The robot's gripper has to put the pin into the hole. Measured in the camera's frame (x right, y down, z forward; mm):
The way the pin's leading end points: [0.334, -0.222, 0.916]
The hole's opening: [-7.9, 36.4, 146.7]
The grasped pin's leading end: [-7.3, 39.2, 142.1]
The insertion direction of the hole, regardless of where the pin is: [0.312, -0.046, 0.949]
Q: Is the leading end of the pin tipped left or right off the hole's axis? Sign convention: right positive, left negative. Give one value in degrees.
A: +2
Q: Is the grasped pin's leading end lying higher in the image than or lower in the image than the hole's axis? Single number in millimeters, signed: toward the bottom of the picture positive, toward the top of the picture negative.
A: +2.6
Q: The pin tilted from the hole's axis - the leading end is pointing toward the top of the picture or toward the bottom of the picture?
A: up
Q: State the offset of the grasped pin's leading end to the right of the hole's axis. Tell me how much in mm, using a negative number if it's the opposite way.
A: +2.0
